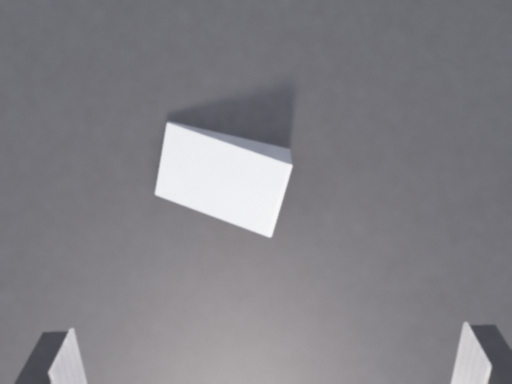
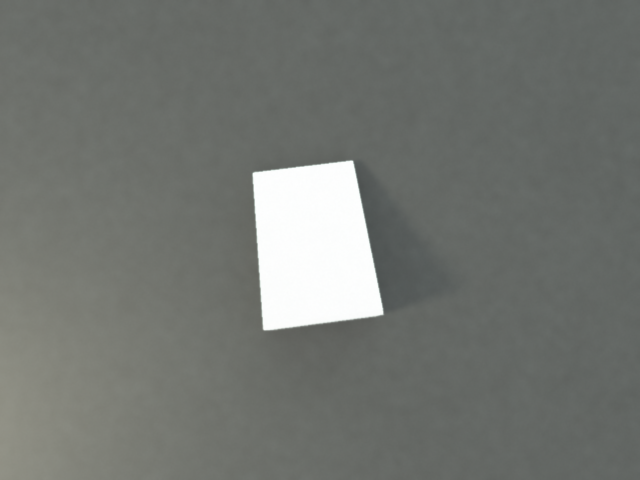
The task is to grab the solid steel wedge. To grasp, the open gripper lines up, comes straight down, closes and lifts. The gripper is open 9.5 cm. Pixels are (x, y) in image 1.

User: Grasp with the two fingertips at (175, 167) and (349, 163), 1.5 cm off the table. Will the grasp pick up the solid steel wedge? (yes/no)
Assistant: no
